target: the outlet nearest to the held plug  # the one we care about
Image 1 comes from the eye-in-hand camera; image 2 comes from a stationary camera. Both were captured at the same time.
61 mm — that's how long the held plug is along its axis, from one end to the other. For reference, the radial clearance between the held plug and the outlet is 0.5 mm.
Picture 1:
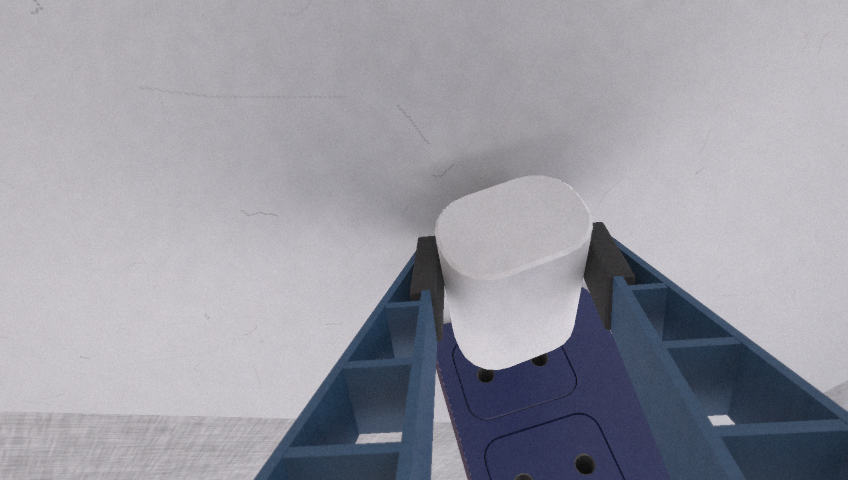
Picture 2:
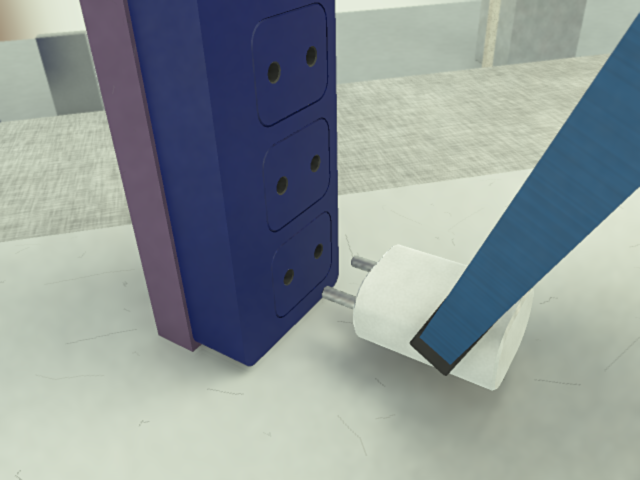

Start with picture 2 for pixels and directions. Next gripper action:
Roll the held plug 5 degrees clockwise, as seen from its back end. Then push it straight in.

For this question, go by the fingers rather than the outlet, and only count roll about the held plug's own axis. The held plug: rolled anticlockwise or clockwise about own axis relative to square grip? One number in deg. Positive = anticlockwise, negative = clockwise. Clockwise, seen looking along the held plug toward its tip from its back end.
19
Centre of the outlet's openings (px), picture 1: (512, 366)
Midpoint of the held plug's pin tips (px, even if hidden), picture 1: (512, 346)
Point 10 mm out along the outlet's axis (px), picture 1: (512, 353)
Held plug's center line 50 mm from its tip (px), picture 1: (512, 251)
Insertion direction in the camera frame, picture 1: [0.12, 0.62, 0.78]
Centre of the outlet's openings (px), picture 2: (304, 263)
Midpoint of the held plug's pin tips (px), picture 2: (339, 275)
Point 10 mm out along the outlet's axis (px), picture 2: (327, 272)
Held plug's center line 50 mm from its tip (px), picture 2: (478, 324)
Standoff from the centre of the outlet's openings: 15 mm
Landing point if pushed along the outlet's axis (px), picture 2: (304, 263)
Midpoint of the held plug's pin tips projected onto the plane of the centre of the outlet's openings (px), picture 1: (512, 366)
